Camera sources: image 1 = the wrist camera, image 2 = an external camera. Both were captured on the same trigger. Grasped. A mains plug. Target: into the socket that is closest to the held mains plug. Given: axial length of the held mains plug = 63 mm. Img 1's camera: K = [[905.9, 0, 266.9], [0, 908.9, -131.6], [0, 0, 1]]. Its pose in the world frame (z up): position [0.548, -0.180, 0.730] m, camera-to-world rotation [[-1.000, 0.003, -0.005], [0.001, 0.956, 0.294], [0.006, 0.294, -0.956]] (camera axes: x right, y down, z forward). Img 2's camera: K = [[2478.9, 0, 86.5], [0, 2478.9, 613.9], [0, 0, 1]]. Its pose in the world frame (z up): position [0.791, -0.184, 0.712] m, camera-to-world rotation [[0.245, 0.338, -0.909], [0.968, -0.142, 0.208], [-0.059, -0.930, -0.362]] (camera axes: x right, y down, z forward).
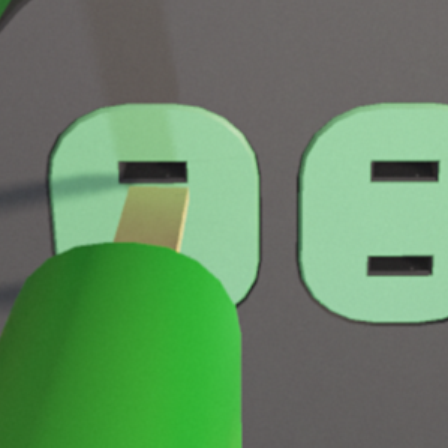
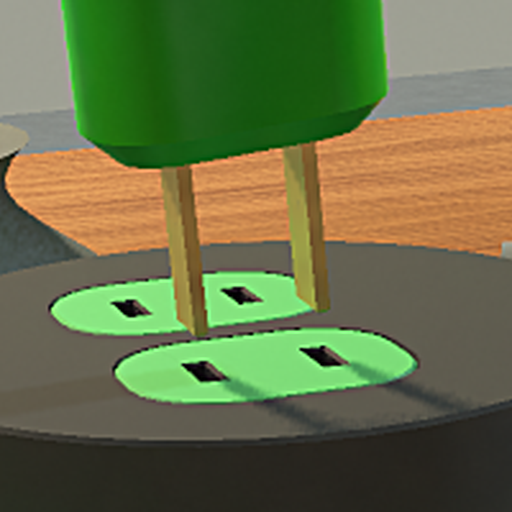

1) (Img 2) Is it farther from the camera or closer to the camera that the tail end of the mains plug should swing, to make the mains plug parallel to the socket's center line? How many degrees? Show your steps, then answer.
Tip at (253, 317)
20 mm back along its center line: (233, 120)
If it were straight, that would be at (246, 117)
The difference has a component of 1.7 px closer to the camera
At about 1.84 px/mm, that's 1.7 / 1.84 = 0.9 mm
Its tail end leans asin(0.9 / 20) = 3° that way, so its tip points farther from the camera
Final answer: 3 degrees farther

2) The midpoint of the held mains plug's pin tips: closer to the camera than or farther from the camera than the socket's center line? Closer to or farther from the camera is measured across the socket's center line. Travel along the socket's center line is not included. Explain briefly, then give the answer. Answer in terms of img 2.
Img 2: tip at (253, 317), socket at (265, 364)
Img 1: tip at (161, 243), socket at (155, 220)
Let g be the gap along the axis, d the offset away from img 2's camera, and s the offset to the right in img 2
s ≈ -1.0 mm
In img 2 it looks 4.7 mm out along the axis: 0.96 g + 0.27 d = 4.7
In img 1 it looks 1.1 mm across the axis (right is positive): 0.99 d - 0.12 s = 1.1
Solving: g = 4.6 mm, d = 1.0 mm
Final answer: Farther

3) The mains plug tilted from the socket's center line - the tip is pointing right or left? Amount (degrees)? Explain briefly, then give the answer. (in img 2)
Tip at (253, 317)
20 mm back along its center line: (233, 120)
If it were straight, that would be at (246, 117)
The difference has a component of 13.1 px left
At about 10.3 px/mm, that's 13.1 / 10.3 = 1.3 mm
Its tail end leans asin(1.3 / 20) = 4° that way, so its tip points right
Final answer: 4 degrees right

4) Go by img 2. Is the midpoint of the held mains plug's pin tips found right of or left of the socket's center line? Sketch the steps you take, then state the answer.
Tip at (253, 317), socket at (265, 364)
Gap along the axis ≈ 4.6 mm
Pushed straight in, it lands at (255, 361)
Its miss has a component of 9.7 px left
Scale that way ≈ 9.94 px/mm
Offset = 9.7 / 9.94 = 1.0 mm
Final answer: Left
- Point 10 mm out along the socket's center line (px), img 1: (144, 285)
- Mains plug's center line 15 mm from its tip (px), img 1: (139, 345)
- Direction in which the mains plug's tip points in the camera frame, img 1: [0.02, -0.22, 0.97]
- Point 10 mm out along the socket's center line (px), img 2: (261, 266)
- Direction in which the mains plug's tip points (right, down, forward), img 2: [0.12, 0.91, 0.40]
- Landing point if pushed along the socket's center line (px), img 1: (165, 215)
